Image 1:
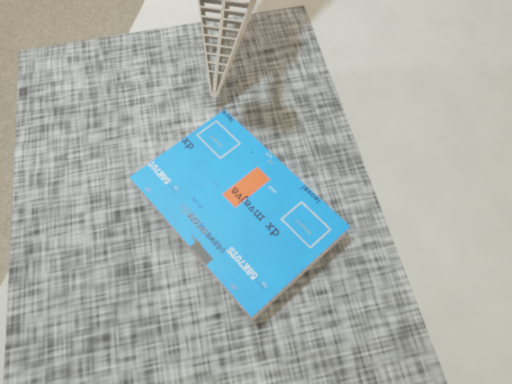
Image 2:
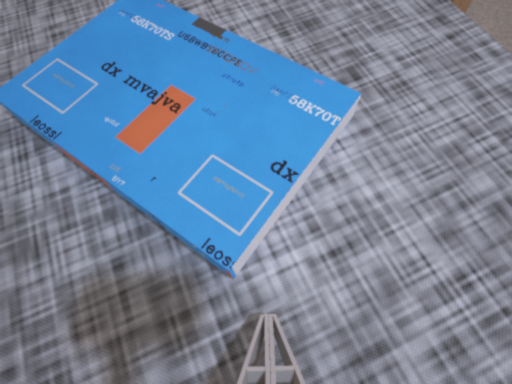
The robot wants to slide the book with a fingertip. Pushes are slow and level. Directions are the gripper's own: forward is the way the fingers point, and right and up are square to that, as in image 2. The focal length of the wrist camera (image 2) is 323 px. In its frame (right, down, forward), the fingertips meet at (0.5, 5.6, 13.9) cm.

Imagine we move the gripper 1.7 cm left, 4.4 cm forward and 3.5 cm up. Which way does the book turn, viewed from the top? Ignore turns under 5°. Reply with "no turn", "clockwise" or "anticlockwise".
no turn

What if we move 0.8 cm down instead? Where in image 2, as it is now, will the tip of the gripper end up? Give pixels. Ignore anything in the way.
(269, 335)

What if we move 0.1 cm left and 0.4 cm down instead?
(267, 329)
